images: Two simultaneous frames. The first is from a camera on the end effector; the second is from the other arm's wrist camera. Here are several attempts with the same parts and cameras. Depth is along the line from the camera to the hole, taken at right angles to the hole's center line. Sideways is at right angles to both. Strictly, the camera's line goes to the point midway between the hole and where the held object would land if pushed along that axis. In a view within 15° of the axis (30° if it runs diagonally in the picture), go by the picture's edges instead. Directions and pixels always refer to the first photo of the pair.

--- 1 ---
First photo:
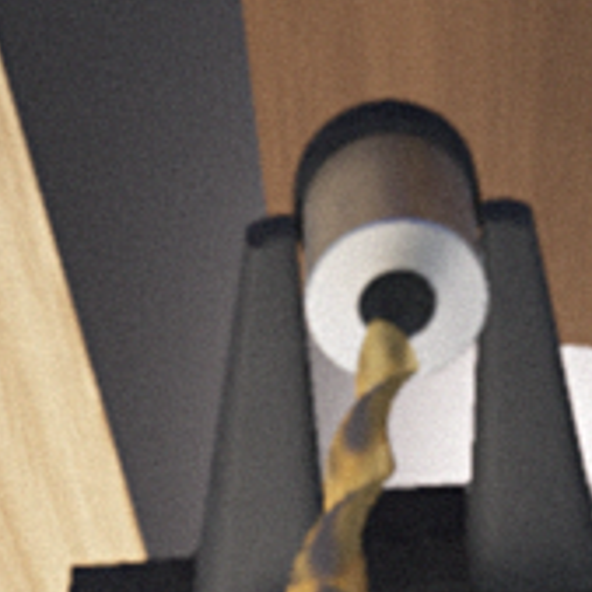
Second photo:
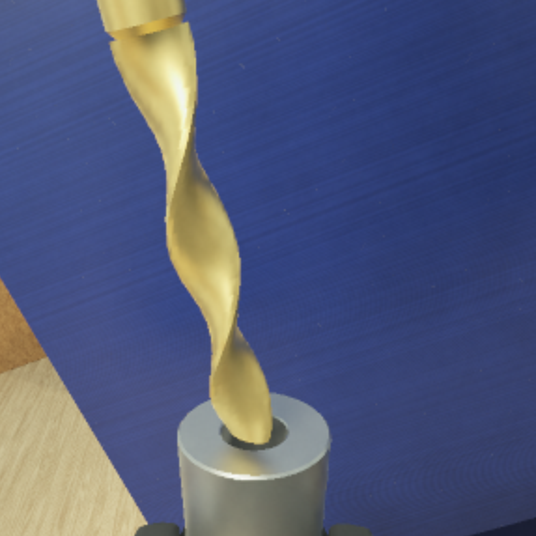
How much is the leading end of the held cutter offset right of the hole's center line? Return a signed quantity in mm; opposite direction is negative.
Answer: -0.9

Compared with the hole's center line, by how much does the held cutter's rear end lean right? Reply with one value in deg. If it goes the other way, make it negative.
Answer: -12

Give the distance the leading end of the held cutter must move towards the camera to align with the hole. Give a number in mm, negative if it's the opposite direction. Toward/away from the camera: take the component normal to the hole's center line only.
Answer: +3.8
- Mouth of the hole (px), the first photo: (397, 306)
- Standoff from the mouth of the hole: 2.1 mm

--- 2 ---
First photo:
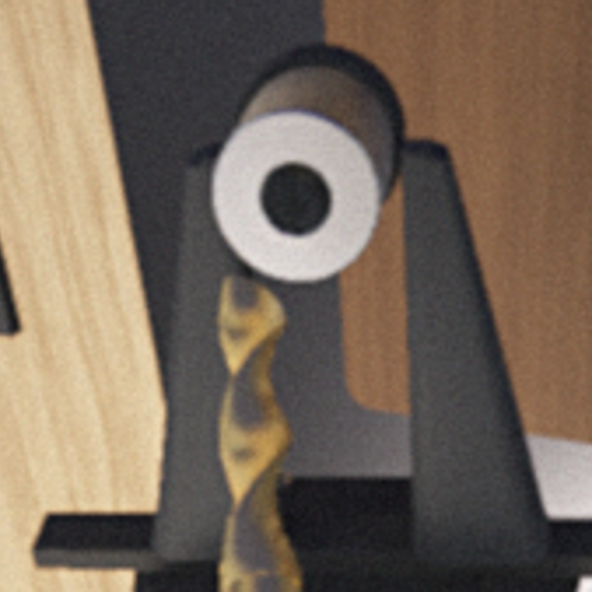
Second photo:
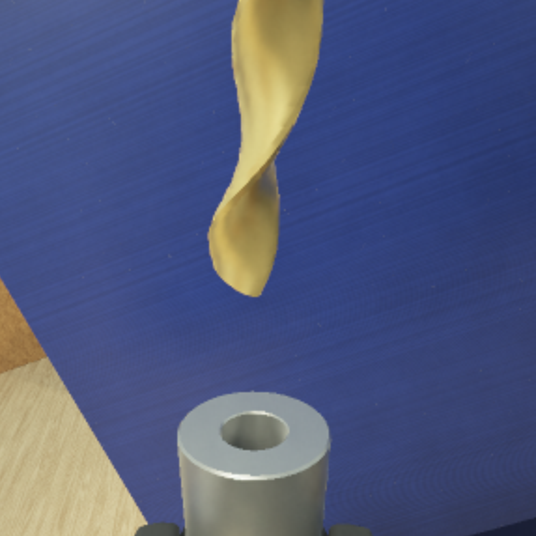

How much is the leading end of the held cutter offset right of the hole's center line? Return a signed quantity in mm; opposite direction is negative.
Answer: -0.3

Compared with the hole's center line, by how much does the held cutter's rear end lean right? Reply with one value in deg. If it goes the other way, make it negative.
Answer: +15

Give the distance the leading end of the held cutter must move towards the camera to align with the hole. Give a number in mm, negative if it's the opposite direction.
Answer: +3.9

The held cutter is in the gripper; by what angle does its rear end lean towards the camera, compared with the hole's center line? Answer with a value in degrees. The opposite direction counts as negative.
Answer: -9
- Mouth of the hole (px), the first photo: (295, 200)
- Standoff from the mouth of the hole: 24.0 mm
